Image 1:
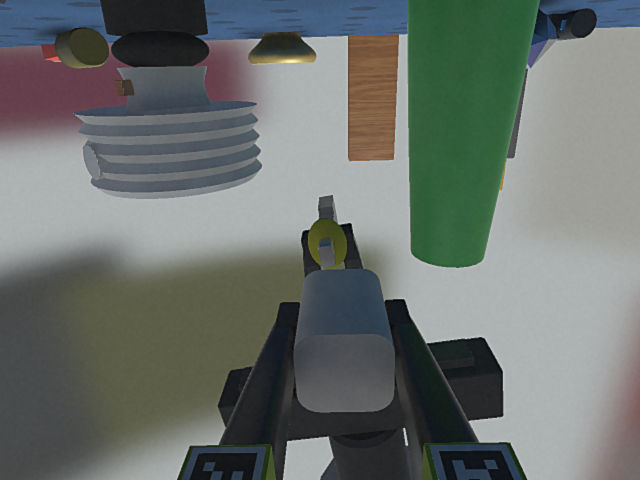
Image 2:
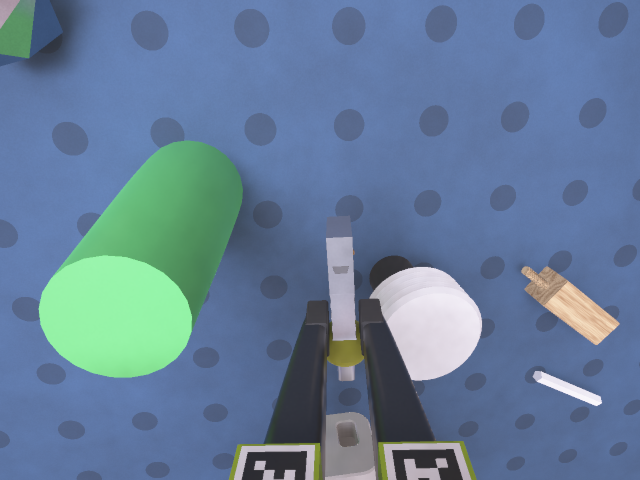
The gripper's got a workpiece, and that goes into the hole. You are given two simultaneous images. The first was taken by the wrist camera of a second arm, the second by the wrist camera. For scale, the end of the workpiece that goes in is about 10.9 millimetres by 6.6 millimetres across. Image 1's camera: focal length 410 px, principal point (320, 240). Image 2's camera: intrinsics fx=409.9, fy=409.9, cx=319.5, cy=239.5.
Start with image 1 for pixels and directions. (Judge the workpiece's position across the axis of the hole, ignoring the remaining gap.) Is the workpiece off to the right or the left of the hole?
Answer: It's off to the left.
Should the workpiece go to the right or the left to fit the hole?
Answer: It should go to the right.
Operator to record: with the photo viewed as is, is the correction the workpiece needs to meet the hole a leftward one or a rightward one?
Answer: Rightward
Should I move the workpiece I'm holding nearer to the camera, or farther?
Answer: I should move it farther.
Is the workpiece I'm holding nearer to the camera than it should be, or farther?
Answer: It's nearer than it should be.
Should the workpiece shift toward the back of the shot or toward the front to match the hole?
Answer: Toward the back
